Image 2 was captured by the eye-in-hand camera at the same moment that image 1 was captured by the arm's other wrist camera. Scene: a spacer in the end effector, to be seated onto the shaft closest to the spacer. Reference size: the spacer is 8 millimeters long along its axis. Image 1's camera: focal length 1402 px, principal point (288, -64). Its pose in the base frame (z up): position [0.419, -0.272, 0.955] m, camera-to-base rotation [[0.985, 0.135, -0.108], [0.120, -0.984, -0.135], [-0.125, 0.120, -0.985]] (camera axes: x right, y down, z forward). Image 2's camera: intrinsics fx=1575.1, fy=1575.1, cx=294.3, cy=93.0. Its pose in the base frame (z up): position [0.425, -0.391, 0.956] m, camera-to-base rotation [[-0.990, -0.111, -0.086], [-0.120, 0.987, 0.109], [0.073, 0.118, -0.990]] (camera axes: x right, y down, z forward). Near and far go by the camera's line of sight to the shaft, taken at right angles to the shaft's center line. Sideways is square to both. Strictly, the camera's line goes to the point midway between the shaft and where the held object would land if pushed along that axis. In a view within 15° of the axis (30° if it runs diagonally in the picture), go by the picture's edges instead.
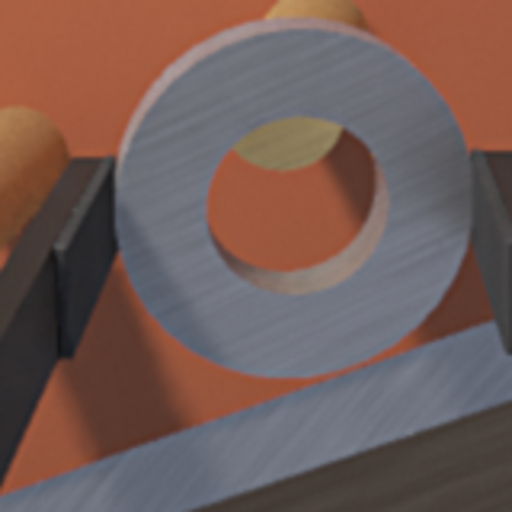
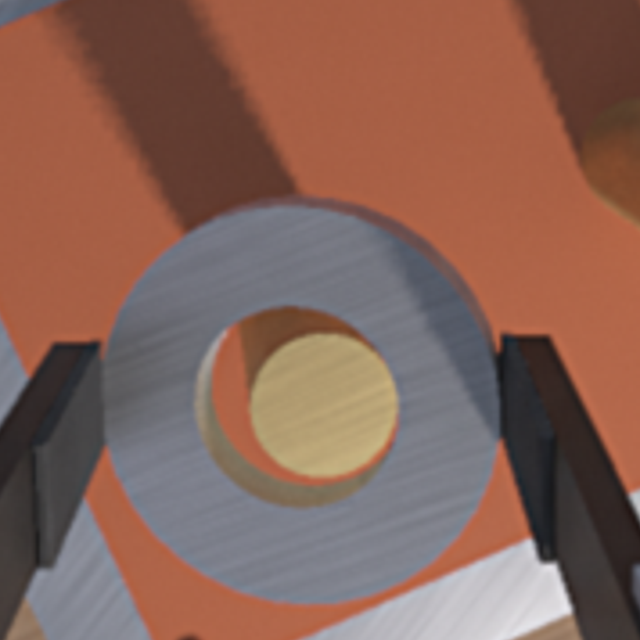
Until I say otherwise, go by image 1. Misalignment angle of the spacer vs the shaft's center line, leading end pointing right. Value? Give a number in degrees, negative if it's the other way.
-14.1
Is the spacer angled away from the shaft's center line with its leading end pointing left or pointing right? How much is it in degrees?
left, 14.1°
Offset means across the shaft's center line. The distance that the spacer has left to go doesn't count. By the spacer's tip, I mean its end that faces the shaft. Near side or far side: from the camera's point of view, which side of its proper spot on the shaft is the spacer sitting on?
Far side
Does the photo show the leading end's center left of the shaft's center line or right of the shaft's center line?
right
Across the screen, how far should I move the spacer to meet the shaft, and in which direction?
6 mm to the left
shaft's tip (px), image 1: (279, 106)
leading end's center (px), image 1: (289, 187)
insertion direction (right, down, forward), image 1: [0.12, -0.12, 0.98]
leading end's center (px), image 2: (307, 388)
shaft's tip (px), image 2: (324, 405)
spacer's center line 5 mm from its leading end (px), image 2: (300, 399)
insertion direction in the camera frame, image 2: [-0.07, -0.12, 0.99]
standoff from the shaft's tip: 16 mm
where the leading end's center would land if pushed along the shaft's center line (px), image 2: (298, 352)
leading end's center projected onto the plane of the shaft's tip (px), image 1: (302, 155)
